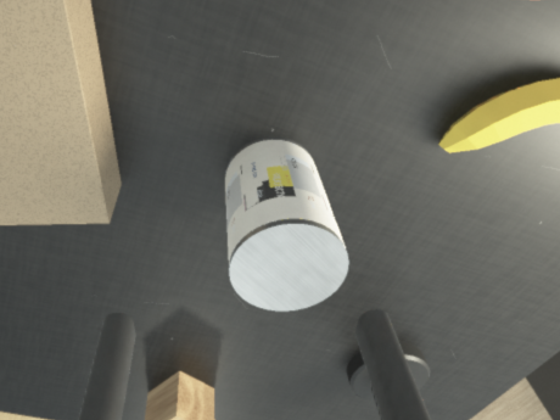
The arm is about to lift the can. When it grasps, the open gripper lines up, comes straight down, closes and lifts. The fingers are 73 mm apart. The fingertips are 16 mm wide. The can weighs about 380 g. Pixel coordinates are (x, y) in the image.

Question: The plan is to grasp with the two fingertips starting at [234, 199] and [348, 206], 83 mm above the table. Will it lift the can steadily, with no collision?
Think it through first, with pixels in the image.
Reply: Way in: clear.
The fingers overlap it by 27 mm from their tips.
They meet a corner or a slope.
That's too steep for friction to hold.
Answer: No.
